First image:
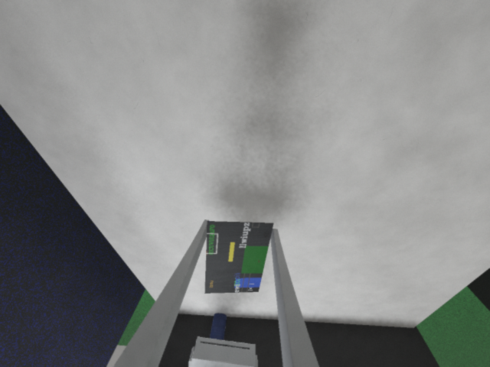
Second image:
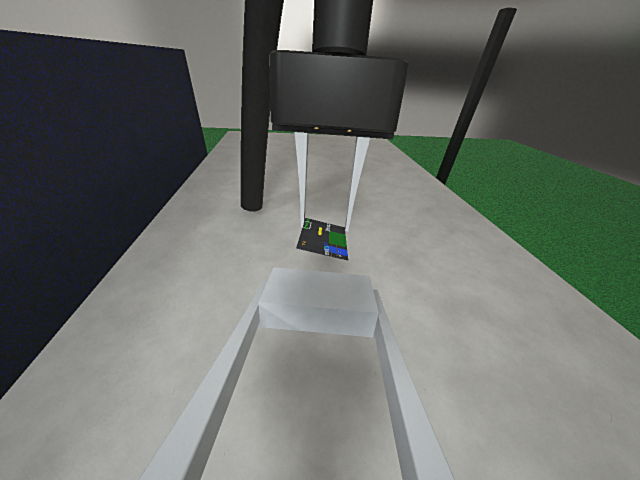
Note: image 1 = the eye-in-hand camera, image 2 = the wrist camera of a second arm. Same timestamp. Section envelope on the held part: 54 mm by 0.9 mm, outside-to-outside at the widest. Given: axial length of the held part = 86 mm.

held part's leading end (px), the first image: (232, 292)
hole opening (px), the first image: (224, 345)
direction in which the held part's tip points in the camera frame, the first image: [-0.12, 0.91, 0.40]
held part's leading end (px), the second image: (322, 254)
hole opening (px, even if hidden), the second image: (318, 287)
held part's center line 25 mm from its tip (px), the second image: (323, 243)
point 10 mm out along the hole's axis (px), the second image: (319, 279)
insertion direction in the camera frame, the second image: [-0.05, 0.44, -0.90]
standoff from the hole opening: 70 mm
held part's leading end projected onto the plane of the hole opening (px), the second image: (318, 301)
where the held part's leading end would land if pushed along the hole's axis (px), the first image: (226, 332)
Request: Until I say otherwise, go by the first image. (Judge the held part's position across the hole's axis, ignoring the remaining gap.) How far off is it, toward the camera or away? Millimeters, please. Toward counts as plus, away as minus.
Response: -12 mm
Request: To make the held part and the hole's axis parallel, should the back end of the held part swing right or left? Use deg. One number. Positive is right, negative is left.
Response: 0
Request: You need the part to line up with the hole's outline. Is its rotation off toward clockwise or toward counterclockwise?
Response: It's off toward counterclockwise.
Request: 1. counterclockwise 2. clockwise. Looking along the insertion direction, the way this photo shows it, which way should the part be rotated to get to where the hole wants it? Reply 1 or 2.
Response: 2
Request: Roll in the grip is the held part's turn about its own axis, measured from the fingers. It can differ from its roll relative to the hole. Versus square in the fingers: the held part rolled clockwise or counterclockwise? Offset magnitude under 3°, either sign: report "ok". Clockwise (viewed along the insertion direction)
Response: counterclockwise
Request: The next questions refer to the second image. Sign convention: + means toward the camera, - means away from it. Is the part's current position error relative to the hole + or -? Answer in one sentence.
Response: The error is -.
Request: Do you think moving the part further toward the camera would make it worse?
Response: No
